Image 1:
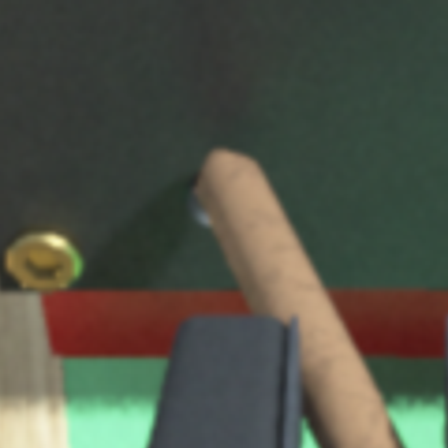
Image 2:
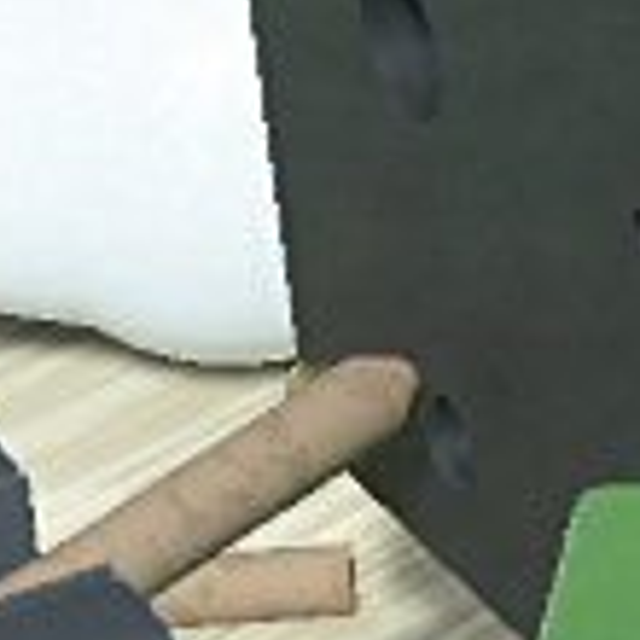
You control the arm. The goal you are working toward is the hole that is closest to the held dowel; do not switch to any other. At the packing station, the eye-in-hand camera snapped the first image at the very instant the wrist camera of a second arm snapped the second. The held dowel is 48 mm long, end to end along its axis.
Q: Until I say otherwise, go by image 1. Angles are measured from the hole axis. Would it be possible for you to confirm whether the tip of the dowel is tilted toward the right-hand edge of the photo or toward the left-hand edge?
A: It is tilted toward the left-hand edge.
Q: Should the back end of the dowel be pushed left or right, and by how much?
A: Left, 20°
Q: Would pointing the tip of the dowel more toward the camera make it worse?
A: No
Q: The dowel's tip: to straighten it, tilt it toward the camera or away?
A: Toward, by 5°.
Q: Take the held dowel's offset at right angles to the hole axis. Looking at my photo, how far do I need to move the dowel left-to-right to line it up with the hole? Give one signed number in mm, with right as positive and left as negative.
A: +1 mm
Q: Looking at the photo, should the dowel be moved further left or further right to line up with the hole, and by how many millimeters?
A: Further right, 1 mm
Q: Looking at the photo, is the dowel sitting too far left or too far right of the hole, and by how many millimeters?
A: Too far left, 1 mm
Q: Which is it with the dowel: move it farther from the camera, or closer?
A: Move it farther from the camera, 6 mm.
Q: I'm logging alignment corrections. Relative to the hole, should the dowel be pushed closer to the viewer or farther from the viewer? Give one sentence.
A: It should be pushed farther from the viewer.
